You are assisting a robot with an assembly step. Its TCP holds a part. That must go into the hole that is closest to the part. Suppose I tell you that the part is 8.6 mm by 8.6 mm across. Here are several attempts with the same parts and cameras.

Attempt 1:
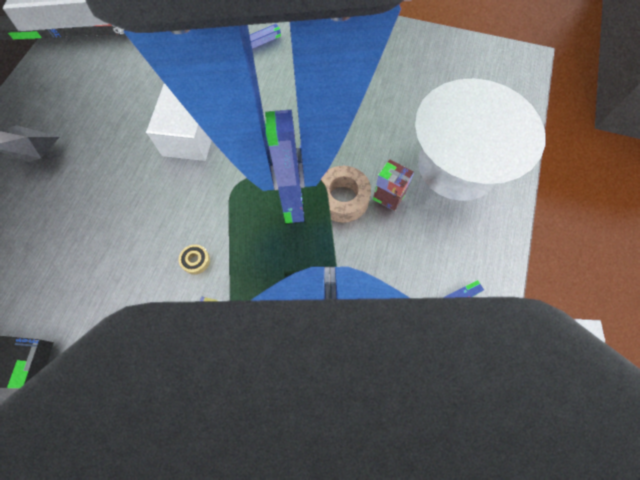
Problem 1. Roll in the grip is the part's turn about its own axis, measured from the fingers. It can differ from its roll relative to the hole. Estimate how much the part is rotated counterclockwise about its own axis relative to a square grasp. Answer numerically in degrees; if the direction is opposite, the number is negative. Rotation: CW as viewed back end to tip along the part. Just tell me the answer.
0
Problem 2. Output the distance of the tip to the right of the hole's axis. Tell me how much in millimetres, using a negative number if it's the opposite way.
0
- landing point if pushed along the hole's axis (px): [294, 214]

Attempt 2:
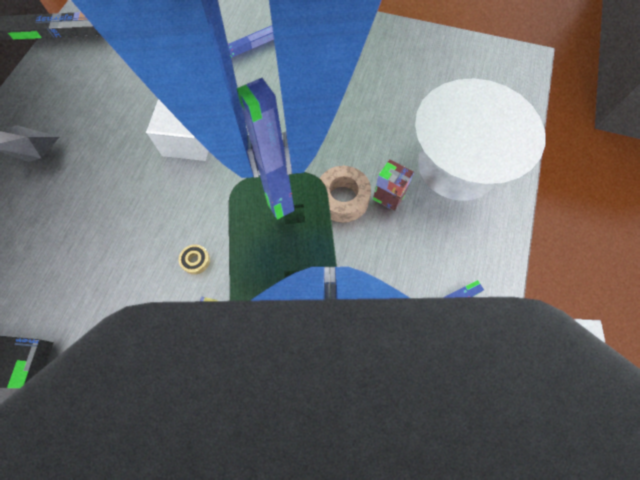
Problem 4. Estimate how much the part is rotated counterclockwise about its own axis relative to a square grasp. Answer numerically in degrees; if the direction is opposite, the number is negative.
+25
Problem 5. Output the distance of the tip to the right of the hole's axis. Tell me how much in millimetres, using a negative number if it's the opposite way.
-5
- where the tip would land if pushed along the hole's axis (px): [283, 217]

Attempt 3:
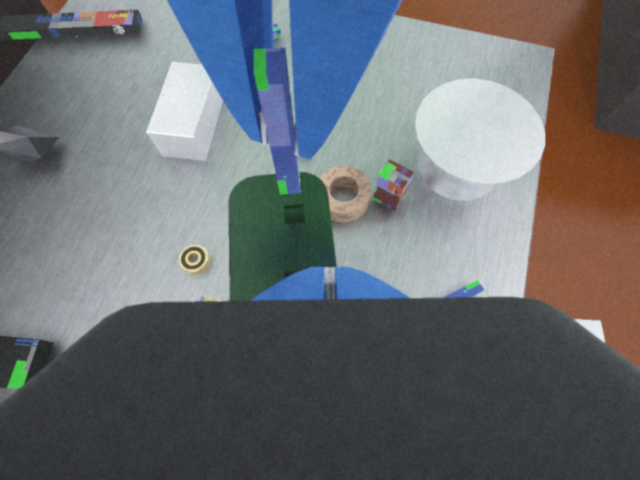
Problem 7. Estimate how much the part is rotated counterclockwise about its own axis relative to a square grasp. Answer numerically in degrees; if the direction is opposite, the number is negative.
+26
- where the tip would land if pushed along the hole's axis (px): [293, 206]

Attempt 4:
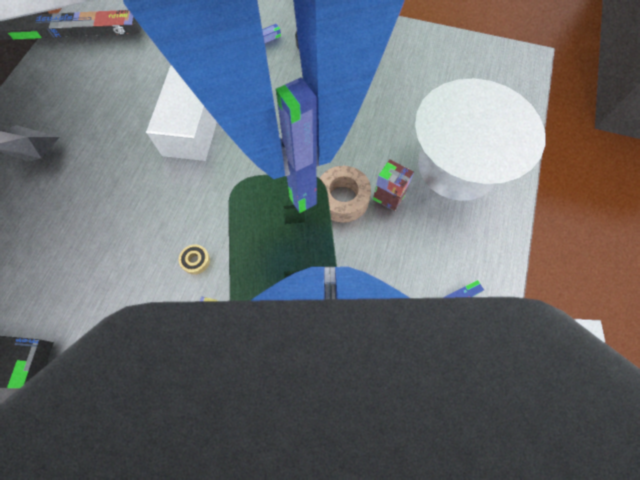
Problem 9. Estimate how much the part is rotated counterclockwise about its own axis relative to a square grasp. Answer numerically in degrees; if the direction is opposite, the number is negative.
+12
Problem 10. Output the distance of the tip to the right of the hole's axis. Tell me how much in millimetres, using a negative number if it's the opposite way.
+5
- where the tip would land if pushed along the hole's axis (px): [304, 212]

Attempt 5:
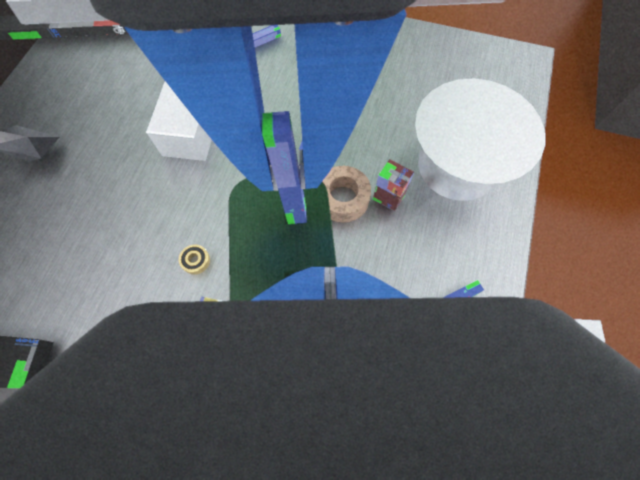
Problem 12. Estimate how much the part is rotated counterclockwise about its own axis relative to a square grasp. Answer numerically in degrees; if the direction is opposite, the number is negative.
0
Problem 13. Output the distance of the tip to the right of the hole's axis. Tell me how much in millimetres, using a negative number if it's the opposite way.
+1
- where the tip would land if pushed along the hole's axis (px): [297, 215]

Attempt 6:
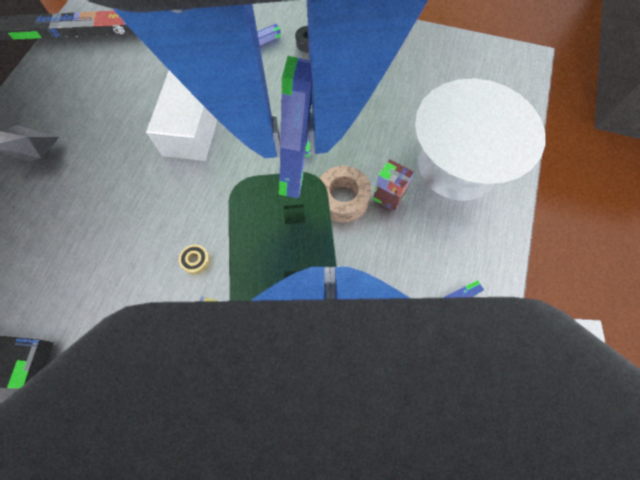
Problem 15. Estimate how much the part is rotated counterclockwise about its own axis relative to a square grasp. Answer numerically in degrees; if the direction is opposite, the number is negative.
-15
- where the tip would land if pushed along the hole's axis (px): [293, 203]

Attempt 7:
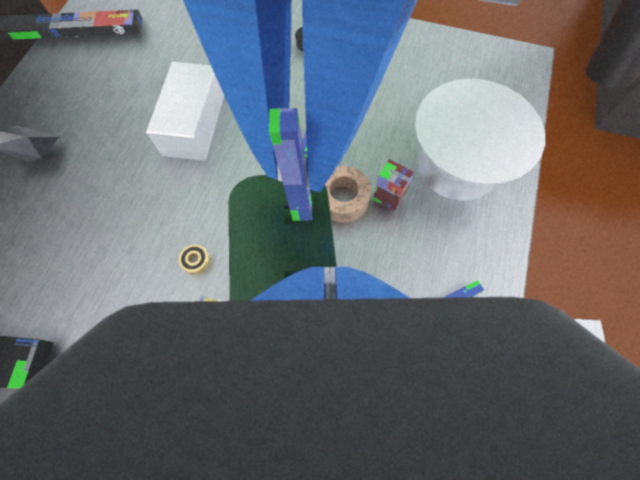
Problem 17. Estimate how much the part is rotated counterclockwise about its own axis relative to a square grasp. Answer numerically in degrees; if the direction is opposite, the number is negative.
+23
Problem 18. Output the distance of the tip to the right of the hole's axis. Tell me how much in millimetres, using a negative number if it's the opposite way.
+4
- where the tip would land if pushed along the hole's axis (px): [302, 214]

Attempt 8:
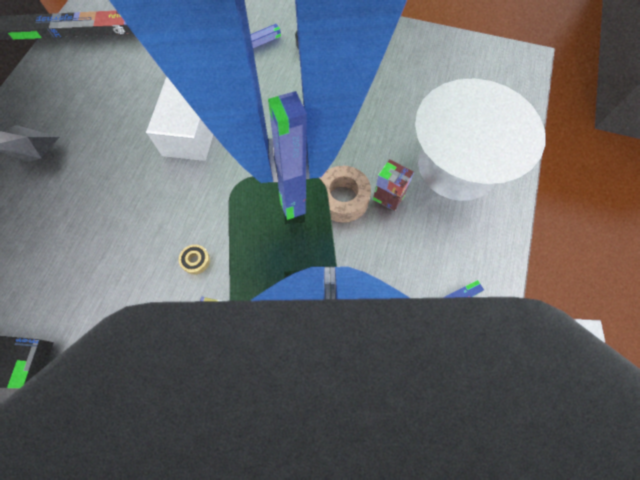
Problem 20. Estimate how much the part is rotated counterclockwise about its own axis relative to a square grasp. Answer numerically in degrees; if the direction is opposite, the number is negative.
+16
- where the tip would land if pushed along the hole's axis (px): [294, 219]
